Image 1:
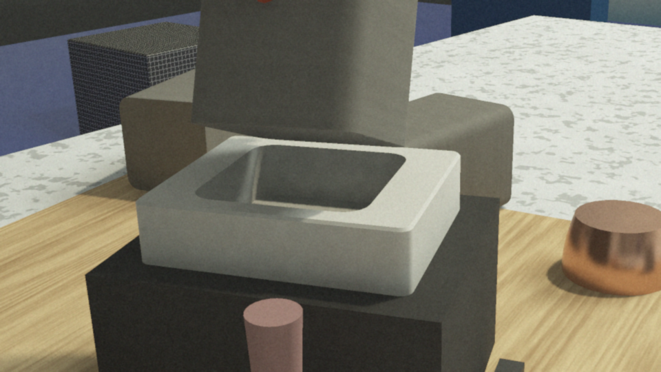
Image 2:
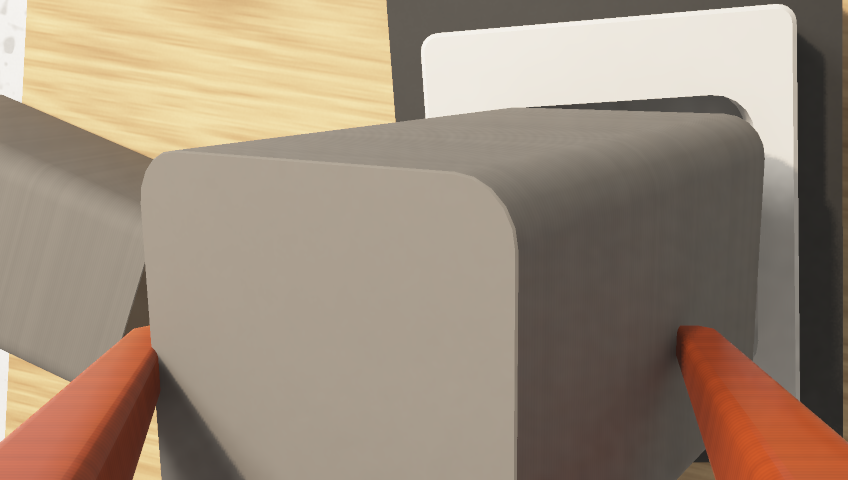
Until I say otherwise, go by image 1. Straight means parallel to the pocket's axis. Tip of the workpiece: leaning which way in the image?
Left
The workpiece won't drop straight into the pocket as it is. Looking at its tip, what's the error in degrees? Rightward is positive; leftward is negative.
-7.8°
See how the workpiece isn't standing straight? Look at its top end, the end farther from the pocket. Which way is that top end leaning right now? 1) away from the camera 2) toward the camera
1
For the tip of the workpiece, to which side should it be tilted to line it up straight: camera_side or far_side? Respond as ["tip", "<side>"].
["tip", "far_side"]
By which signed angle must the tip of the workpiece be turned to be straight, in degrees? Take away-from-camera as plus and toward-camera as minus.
+20.5°
